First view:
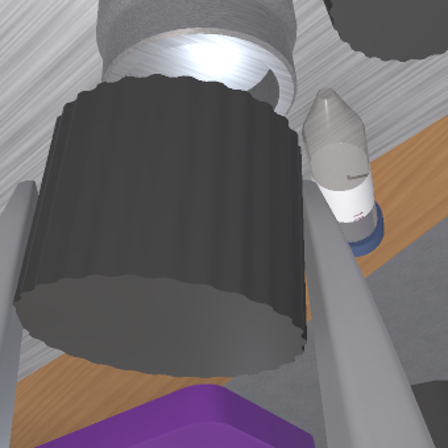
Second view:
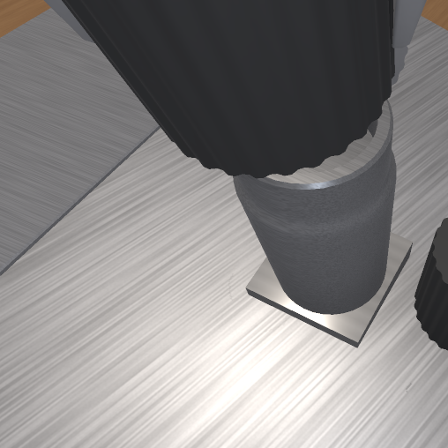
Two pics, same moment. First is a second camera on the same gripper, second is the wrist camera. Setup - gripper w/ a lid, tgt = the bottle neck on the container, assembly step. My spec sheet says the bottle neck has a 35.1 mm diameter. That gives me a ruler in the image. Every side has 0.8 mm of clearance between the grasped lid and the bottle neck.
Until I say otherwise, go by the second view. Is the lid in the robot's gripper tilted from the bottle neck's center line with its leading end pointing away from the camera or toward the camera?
Away
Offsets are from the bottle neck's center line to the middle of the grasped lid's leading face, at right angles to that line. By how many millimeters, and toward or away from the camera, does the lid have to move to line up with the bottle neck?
1.1 mm away from the camera.
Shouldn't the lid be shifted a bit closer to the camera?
No
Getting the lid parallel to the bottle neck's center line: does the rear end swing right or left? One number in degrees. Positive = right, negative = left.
+6
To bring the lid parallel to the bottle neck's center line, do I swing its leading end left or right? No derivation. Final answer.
Left
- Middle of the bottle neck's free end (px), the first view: (198, 97)
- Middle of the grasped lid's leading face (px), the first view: (176, 148)
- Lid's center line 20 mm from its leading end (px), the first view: (164, 261)
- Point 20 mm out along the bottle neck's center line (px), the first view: (203, 197)
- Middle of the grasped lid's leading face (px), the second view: (274, 76)
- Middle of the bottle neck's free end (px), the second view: (306, 115)
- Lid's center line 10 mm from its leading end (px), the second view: (251, 11)
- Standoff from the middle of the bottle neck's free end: 9.4 mm
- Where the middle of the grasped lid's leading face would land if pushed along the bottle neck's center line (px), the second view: (285, 122)
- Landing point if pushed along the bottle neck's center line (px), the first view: (175, 104)
